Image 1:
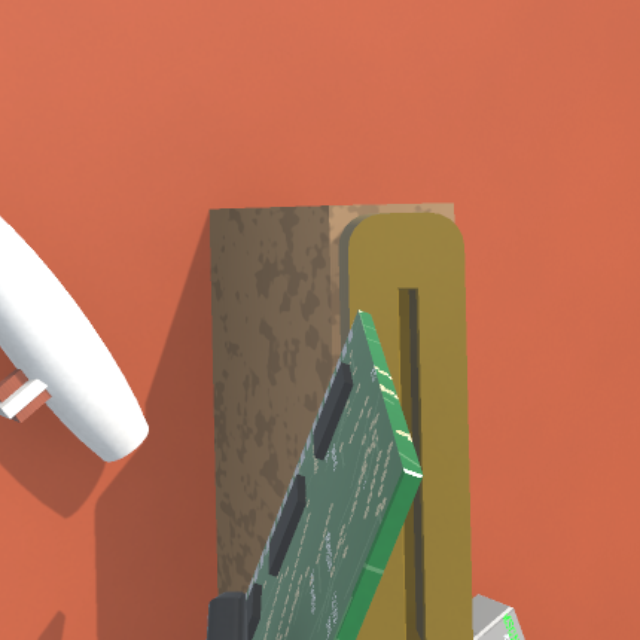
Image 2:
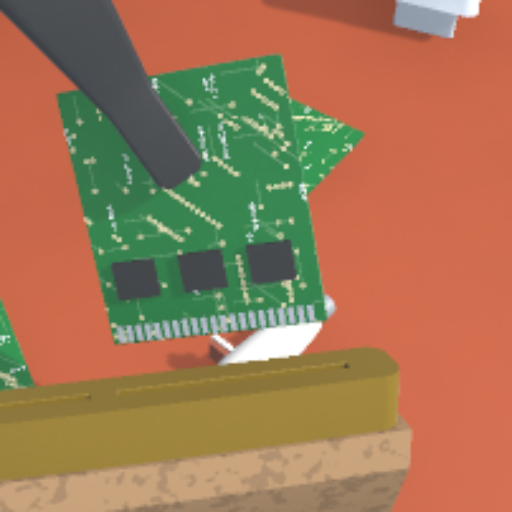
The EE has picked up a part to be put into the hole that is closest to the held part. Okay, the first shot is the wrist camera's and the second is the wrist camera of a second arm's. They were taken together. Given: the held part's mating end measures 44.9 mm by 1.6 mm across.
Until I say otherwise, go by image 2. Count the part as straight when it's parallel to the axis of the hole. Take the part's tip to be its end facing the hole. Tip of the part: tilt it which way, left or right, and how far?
8.3° to the left

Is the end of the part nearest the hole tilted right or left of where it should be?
right

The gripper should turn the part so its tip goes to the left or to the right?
So the tip goes to the left.

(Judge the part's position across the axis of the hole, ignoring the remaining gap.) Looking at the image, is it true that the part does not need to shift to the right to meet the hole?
No

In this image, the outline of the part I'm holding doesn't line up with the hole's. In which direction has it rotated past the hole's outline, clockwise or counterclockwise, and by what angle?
Clockwise, 21.8°.

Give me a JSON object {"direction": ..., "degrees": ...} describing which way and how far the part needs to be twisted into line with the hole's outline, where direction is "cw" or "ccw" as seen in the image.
{"direction": "ccw", "degrees": 21.8}

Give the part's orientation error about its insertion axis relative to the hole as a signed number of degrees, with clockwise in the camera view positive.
21.8°

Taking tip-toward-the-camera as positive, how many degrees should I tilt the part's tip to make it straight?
-1.9 degrees

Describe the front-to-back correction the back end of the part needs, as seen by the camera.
Leaning toward the camera

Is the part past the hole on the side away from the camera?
Yes

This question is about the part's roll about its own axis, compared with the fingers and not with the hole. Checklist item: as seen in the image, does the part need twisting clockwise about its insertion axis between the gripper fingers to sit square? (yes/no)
No

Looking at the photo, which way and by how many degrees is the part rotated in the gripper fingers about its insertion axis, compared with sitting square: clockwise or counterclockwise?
clockwise, 21.8°

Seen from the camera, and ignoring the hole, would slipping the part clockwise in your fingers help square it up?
No
